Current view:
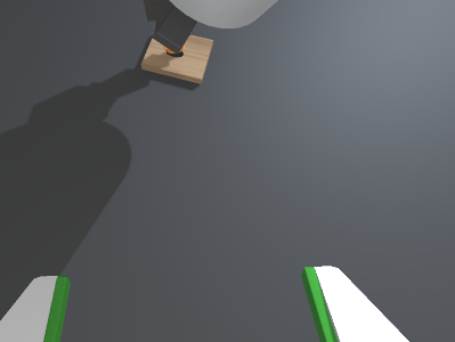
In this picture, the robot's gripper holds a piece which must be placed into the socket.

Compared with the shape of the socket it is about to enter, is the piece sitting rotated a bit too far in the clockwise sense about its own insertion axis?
No
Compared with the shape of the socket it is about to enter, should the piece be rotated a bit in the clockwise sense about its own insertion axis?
Yes
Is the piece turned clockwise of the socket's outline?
No.
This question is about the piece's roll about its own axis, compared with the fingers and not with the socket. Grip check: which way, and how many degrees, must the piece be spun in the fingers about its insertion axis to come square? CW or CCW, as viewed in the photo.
CW 24°
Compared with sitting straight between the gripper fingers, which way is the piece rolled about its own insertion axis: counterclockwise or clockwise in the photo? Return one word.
counterclockwise
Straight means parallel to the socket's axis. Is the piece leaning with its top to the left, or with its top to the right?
Top to the left
